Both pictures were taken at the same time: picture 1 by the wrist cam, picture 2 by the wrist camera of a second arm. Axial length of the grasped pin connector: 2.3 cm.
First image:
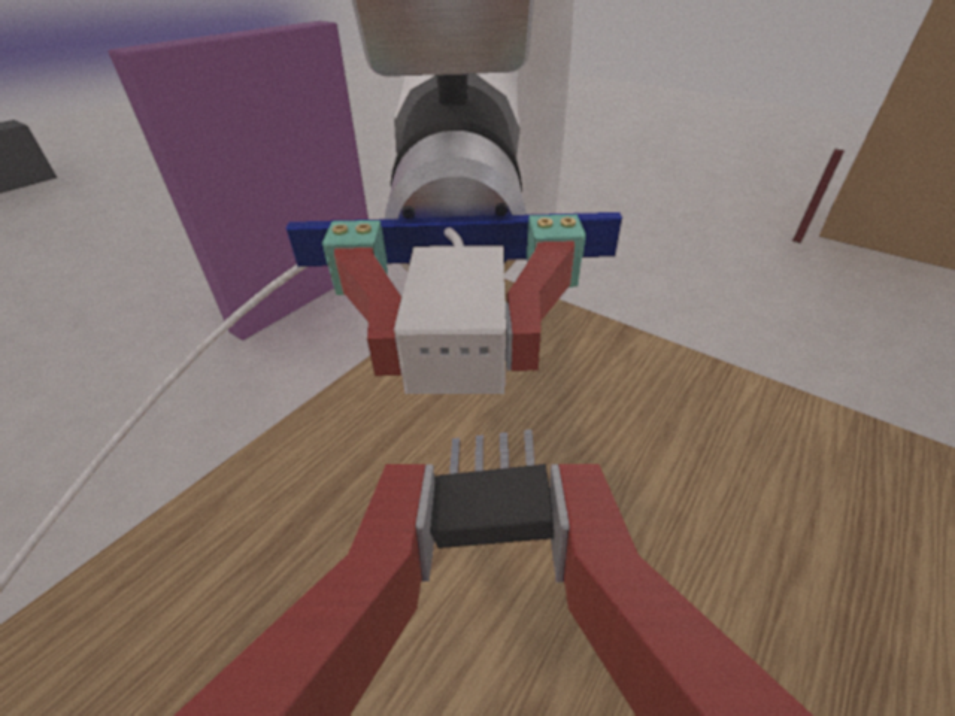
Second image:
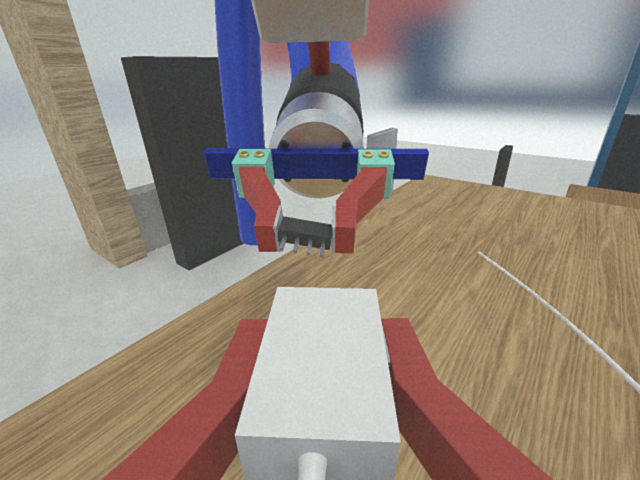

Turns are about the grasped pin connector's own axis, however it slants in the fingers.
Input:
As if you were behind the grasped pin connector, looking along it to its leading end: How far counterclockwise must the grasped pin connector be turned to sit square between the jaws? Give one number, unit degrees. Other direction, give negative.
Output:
-10

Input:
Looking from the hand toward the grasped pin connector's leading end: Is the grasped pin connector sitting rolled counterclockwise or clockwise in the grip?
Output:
Counterclockwise

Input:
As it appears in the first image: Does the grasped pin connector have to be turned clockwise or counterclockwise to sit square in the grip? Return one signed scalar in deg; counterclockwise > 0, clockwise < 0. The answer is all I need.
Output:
-10
